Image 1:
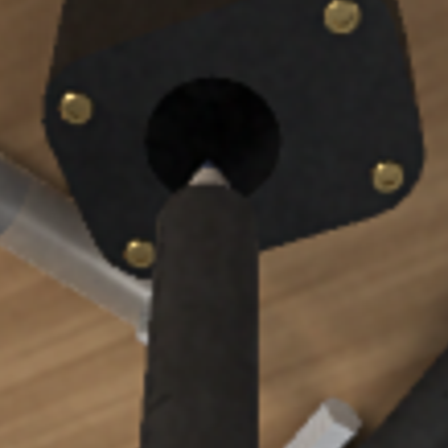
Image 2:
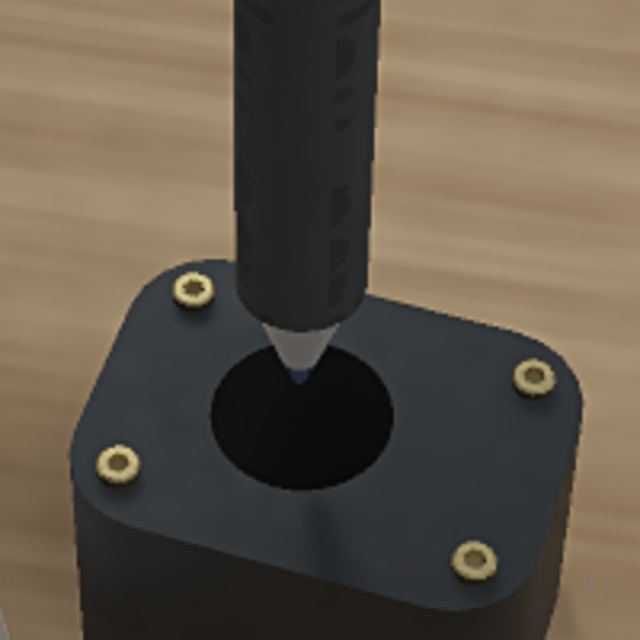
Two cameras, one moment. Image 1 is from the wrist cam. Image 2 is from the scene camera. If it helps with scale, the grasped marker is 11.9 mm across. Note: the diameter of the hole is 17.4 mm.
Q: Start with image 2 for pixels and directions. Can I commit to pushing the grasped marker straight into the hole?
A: Yes. It's lined up and straight, so push it straight in.
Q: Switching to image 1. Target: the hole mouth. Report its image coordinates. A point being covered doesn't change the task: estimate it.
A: (212, 143)
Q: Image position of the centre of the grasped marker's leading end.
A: (209, 166)
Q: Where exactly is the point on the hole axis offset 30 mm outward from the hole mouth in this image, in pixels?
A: (208, 274)
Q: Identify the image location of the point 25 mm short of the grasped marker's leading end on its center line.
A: (205, 278)
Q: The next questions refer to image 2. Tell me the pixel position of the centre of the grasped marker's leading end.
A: (299, 378)
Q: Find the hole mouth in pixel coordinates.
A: (302, 414)
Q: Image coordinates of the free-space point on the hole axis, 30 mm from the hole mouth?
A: (306, 210)
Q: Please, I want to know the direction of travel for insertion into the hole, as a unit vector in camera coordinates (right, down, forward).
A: [-0.01, 0.69, 0.73]
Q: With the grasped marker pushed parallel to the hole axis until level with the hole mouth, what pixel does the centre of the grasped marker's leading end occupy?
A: (298, 413)
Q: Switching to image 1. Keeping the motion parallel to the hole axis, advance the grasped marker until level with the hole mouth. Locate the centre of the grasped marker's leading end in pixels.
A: (210, 144)
